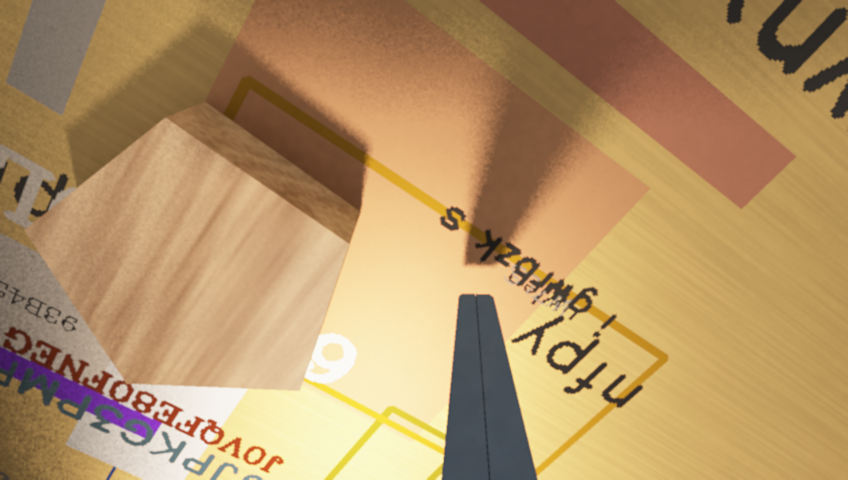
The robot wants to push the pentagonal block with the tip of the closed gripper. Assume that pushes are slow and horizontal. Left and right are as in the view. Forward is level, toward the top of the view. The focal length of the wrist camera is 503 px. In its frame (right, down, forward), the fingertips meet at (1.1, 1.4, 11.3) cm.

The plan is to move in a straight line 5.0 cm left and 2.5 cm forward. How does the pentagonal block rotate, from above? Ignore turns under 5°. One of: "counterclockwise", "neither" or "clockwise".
counterclockwise
